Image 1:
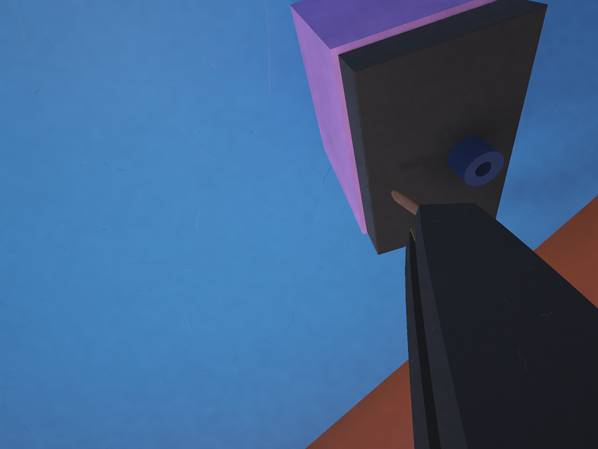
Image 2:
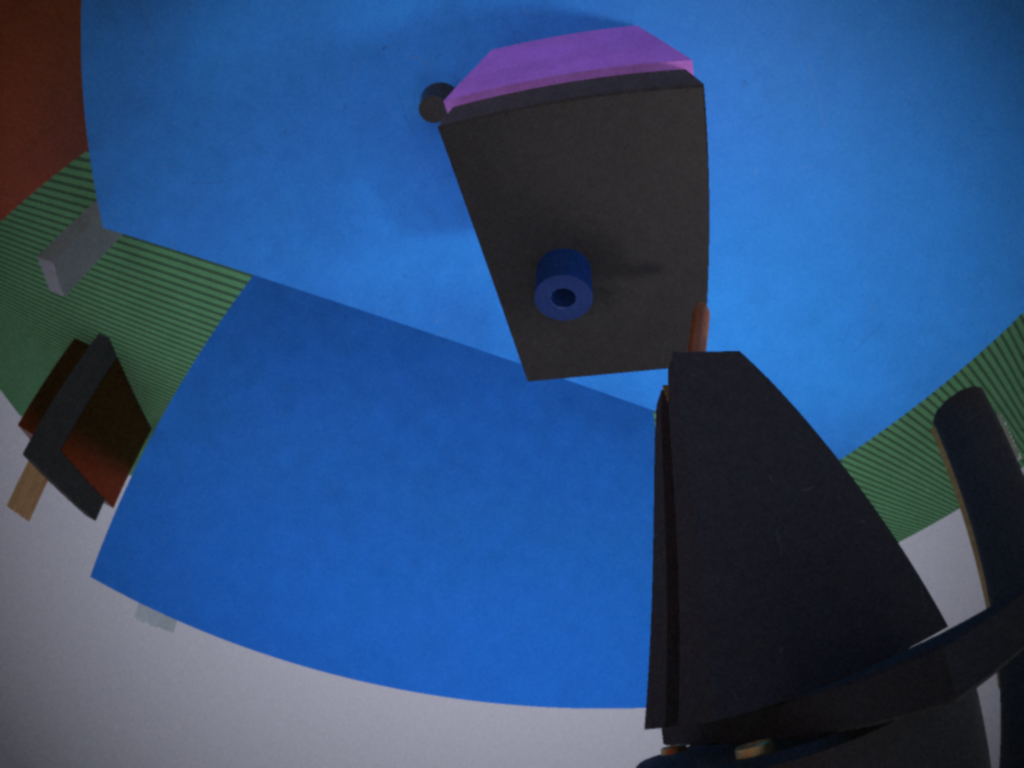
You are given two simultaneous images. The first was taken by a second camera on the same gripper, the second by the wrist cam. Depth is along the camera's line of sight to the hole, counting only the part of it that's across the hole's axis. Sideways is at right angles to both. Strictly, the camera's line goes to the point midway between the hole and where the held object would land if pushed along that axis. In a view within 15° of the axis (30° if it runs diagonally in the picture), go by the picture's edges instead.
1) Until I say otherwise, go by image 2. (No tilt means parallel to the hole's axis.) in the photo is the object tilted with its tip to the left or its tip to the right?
right
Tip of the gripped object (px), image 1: (394, 192)
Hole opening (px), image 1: (483, 169)
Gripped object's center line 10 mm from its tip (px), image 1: (411, 203)
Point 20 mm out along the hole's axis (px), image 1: (516, 199)
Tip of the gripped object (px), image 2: (702, 306)
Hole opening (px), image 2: (563, 298)
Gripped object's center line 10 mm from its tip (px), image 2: (699, 331)
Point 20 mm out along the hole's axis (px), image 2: (562, 349)
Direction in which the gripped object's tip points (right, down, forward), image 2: [0.35, -0.79, 0.50]
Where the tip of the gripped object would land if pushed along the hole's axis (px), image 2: (700, 299)
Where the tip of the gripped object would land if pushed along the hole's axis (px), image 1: (391, 188)
